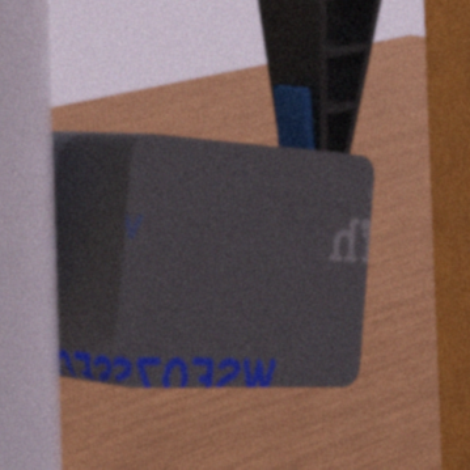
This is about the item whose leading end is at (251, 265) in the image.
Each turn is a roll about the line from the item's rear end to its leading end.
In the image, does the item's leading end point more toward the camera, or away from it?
toward

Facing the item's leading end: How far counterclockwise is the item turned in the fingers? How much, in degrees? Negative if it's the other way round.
-15

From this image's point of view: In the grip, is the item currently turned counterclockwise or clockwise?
clockwise

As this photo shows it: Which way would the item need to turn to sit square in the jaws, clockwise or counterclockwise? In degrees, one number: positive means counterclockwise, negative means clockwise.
15
